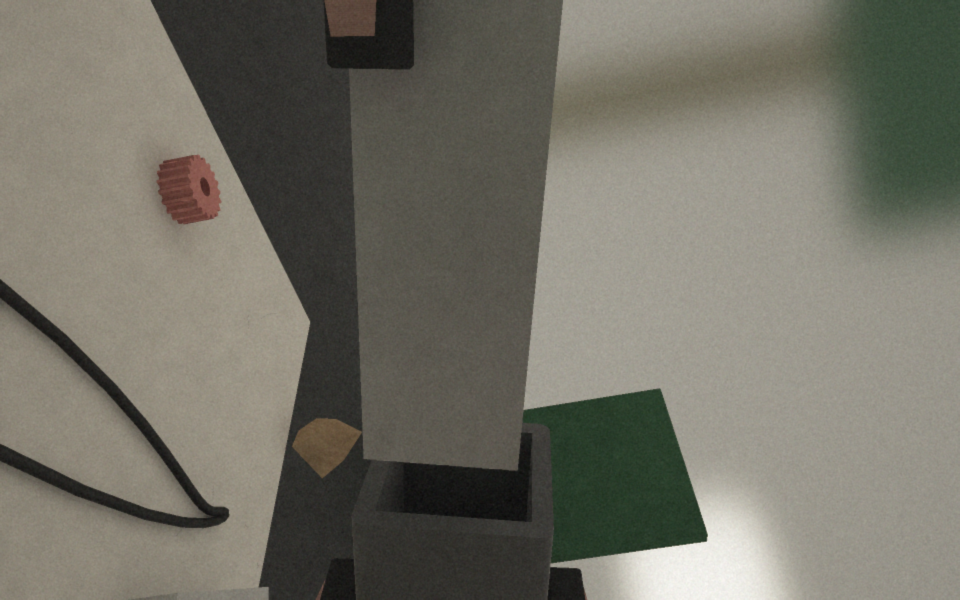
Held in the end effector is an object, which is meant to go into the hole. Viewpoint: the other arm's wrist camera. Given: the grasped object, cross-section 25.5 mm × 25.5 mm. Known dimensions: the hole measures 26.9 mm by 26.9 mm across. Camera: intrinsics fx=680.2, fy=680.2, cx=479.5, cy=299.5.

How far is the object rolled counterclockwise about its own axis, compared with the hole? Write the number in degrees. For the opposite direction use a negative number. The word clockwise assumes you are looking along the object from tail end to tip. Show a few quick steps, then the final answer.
Across its tip, its midline runs from x=382, y=416 to x=513, y=425
Matched to the hole, that would run from x=382, y=415 to x=513, y=426
So it's rolled about 1° counterclockwise
Answer: 1

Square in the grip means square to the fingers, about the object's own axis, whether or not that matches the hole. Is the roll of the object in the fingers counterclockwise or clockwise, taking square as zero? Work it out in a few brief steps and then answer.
Across its tip, its midline runs from x=382, y=416 to x=513, y=425
Square in the fingers, that would run from x=390, y=402 to x=508, y=440
So it's rolled about 21° counterclockwise
Answer: counterclockwise

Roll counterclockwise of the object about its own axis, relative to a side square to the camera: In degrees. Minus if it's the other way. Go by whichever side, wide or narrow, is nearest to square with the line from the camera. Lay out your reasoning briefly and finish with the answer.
Across its tip, its midline runs from x=382, y=416 to x=513, y=425
Square to the camera, that would run from x=381, y=419 to x=513, y=422
So it's rolled about 4° clockwise
Answer: -4

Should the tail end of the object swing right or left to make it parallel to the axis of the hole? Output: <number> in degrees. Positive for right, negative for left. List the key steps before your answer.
Tip at x=447, y=420
50 mm back along its center line: x=457, y=150
If it were straight, that would be at x=451, y=143
The difference has a component of 5.7 px right
At about 6.61 px/mm, that's 5.7 / 6.61 = 0.9 mm
Its tail end leans asin(0.9 / 50) = 1° that way, so its tip points left
Answer: -1

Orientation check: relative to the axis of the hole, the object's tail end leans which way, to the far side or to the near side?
near side

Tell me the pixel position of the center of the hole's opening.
x=460, y=468

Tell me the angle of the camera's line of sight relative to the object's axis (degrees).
52°

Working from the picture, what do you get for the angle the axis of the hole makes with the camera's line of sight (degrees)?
54°

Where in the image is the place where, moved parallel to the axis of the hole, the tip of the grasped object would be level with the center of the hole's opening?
x=447, y=467

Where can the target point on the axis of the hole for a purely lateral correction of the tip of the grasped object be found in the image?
x=461, y=422
